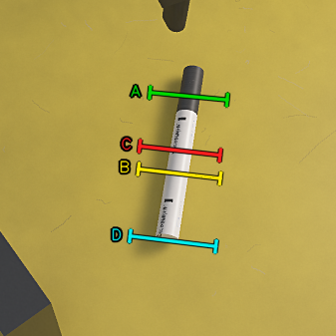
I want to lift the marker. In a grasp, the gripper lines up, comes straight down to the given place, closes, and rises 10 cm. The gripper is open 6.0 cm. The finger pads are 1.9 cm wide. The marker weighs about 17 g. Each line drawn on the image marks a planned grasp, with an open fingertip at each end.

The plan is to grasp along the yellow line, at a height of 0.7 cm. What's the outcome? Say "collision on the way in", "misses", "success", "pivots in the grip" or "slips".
success
